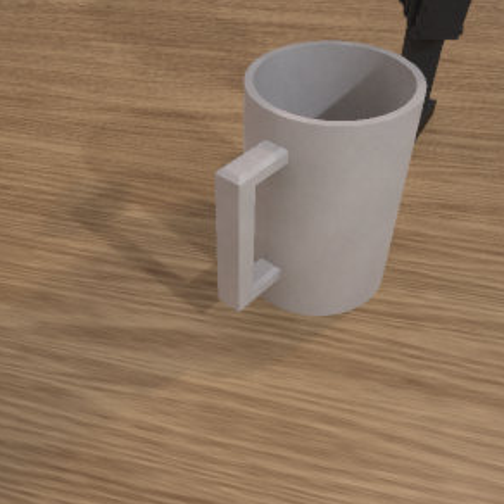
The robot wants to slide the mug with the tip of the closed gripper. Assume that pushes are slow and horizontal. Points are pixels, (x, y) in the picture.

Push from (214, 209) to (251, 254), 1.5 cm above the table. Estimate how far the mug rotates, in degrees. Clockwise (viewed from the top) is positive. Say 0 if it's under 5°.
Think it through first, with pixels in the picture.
In the picture, it goes mostly down.
The center of mass is at (311, 199). Projected to the push's height, it's at (306, 248).
The push's line passes left of the center of mass.
Pushing down, left of the center of mass, turns it counterclockwise.
Answer: -28
